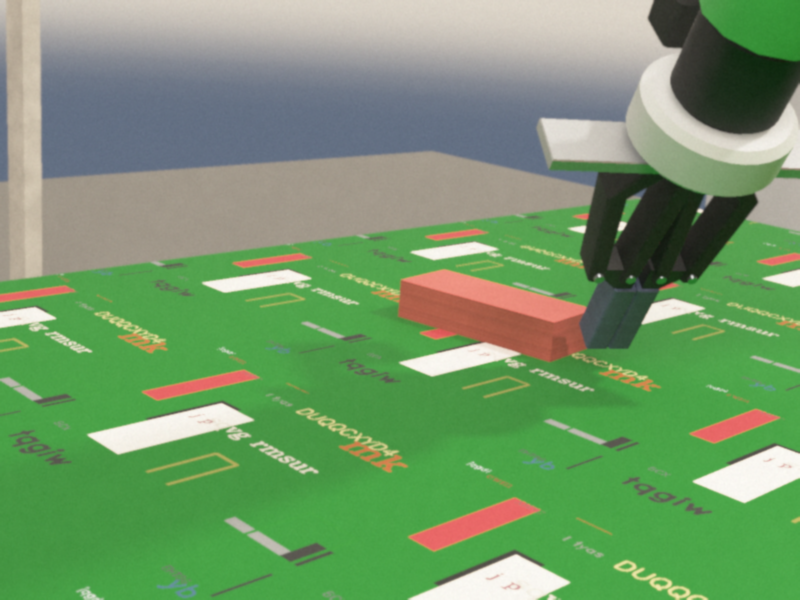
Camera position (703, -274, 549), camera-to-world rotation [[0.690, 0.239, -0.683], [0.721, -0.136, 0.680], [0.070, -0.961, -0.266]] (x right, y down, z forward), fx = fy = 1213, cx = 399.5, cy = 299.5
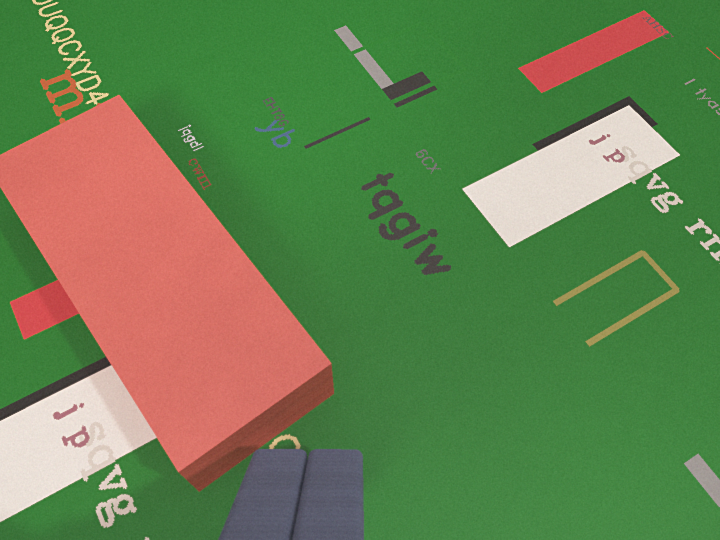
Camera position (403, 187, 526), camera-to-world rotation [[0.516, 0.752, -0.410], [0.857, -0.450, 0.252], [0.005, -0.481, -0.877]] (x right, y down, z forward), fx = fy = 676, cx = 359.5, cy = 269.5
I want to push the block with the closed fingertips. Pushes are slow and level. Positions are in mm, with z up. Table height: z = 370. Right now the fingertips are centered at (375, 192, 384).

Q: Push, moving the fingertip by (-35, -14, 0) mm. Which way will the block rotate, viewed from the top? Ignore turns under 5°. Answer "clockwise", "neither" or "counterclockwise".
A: clockwise

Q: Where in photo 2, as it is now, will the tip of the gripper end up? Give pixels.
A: (175, 381)

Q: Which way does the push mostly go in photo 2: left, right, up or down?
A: left

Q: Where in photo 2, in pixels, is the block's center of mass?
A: (155, 275)
